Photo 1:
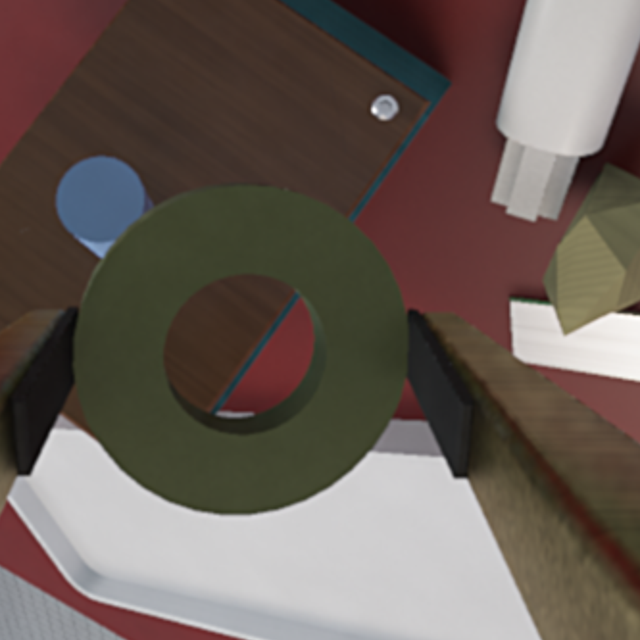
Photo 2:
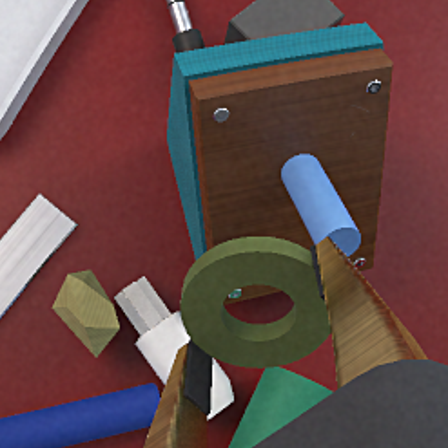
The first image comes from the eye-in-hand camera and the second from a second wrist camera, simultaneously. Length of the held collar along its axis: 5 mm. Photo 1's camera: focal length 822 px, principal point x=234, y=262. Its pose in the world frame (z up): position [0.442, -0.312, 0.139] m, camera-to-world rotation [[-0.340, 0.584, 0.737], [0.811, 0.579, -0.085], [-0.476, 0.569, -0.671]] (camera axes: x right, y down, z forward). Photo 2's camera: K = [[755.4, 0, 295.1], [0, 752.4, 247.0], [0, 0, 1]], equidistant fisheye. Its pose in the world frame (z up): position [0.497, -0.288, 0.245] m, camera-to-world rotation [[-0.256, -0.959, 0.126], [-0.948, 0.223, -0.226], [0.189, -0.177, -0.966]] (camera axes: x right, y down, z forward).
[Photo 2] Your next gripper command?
Tilt the held collar's rear end 13° to the right and 13° away from the viewer, pivoting on its leading end. Move the held collar 21.6 mm to the right and 11.6 mm away from the viewer. Then push it straight on.
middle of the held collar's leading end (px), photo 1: x=238, y=342
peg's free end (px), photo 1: x=100, y=199
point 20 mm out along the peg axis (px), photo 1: x=65, y=156
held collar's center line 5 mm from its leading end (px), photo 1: x=245, y=354
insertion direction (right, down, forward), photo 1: [0.01, 0.13, 0.99]
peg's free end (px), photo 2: x=340, y=244
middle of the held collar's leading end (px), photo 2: x=258, y=297
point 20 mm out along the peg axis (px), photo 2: x=372, y=304
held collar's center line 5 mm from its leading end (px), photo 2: x=258, y=312
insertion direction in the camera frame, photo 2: [-0.32, -0.67, 0.67]
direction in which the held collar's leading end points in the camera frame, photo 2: [-0.04, -0.60, 0.80]
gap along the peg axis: 13.9 mm
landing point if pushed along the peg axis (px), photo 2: x=241, y=253
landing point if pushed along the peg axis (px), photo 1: x=238, y=346

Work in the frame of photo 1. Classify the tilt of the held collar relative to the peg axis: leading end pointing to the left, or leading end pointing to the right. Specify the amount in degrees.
9° left

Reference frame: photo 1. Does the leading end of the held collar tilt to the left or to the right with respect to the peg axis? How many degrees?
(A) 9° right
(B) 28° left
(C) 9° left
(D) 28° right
C
